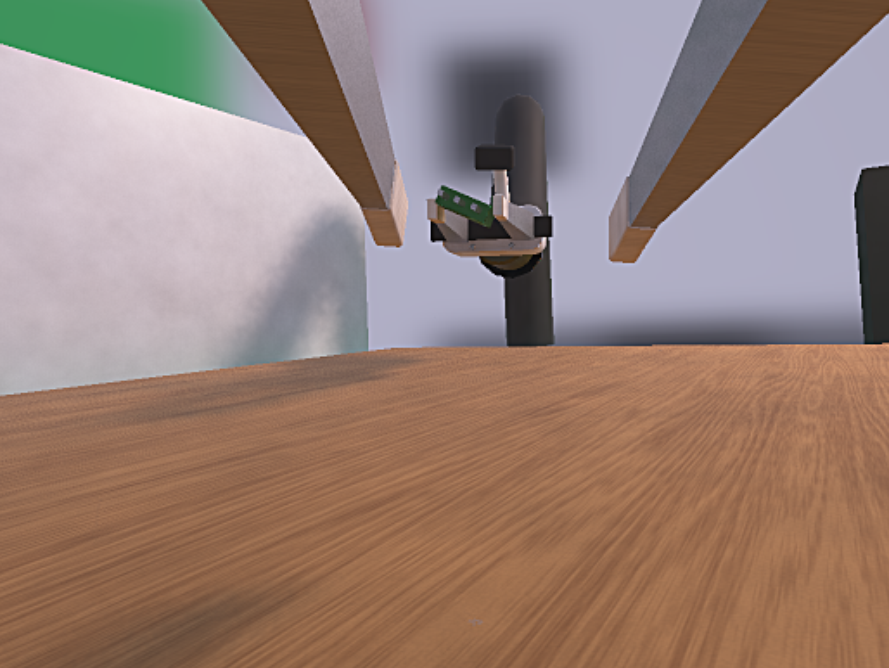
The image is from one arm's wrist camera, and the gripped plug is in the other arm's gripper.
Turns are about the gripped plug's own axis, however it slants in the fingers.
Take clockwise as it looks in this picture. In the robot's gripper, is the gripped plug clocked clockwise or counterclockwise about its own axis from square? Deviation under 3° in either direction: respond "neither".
Clockwise
